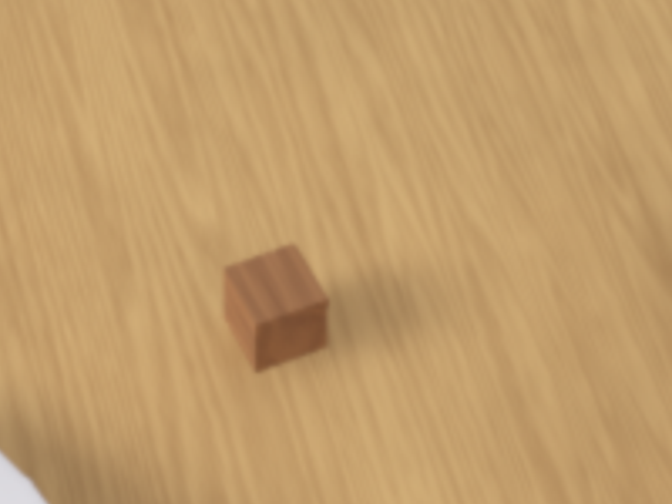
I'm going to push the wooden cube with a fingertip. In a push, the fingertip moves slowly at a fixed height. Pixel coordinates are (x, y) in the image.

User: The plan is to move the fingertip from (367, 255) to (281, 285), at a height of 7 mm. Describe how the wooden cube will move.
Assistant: It slides, and turns counterclockwise by about 35° (seen from above).

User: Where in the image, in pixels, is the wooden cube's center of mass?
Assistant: (275, 308)

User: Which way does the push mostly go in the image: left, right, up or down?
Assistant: left
